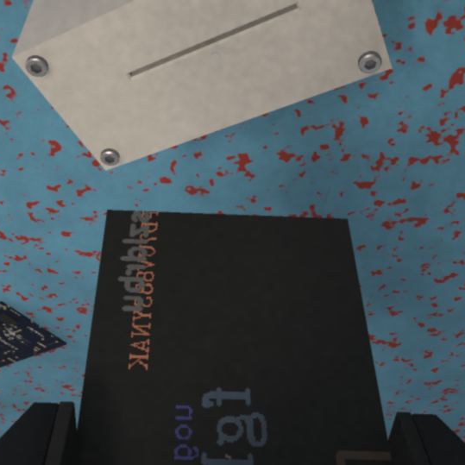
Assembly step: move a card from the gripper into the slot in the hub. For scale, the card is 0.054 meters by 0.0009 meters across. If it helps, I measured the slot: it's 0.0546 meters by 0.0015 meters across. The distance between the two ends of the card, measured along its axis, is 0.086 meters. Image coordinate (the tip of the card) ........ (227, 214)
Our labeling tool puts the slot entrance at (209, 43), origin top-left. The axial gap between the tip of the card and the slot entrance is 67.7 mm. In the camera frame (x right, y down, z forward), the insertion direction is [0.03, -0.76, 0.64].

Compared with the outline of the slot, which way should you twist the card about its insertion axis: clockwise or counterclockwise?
Twist it counterclockwise.
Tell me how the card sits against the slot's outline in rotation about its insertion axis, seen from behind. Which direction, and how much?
Clockwise, 29 degrees
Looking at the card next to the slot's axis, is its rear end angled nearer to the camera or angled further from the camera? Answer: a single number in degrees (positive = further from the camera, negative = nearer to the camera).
1
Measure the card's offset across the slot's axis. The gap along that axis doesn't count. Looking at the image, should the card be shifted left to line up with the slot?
Yes
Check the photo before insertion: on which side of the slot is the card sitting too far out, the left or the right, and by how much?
The right, 5 mm
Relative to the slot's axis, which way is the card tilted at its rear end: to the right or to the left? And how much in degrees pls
right, 1°
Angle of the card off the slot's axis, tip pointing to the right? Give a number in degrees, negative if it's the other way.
-1
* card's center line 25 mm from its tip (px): (230, 310)
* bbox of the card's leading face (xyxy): [113, 209, 341, 220]
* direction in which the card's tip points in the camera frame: [0.01, -0.78, 0.63]
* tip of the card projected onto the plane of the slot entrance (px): (227, 43)
